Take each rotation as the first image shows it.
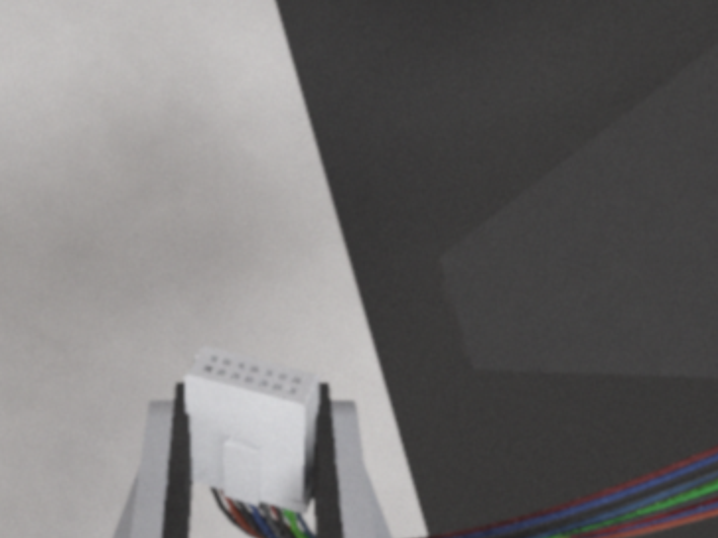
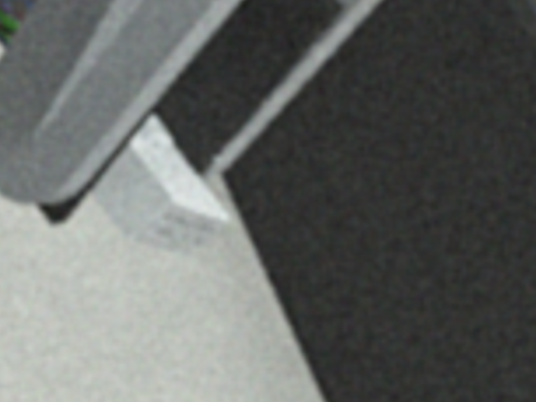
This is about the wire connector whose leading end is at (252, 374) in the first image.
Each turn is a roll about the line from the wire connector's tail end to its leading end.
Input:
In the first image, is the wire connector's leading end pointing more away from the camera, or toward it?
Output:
toward
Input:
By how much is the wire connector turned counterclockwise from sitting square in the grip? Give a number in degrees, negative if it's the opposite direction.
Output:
-20
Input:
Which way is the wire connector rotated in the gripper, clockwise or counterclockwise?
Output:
clockwise
